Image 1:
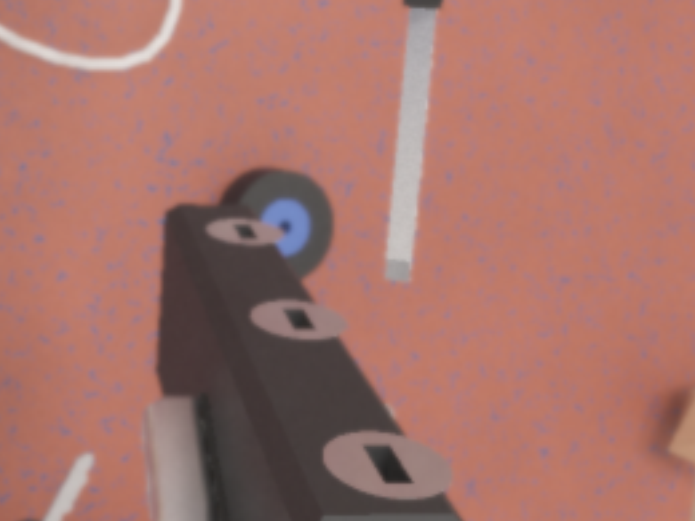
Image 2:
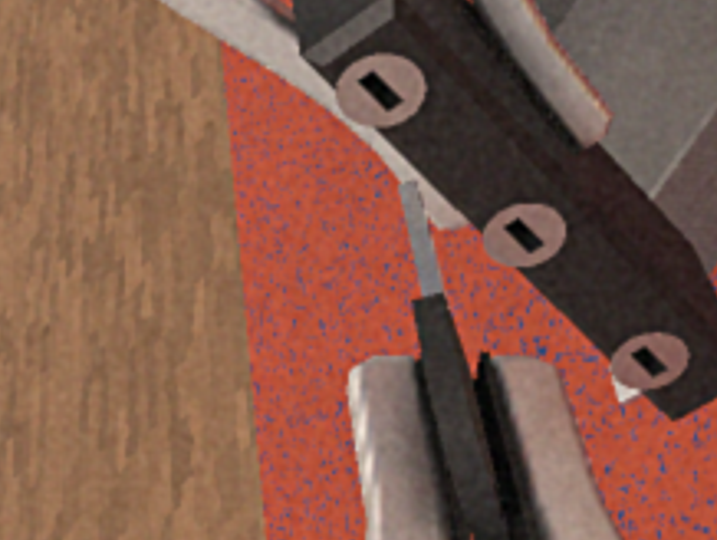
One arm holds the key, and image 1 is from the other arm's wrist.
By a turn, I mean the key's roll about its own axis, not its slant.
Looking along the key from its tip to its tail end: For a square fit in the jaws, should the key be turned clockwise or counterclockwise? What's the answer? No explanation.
Counterclockwise

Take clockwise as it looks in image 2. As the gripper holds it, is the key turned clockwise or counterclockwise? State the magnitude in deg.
Counterclockwise, 21°

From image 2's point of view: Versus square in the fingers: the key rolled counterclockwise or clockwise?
Counterclockwise

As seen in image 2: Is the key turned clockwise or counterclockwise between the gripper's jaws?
Counterclockwise
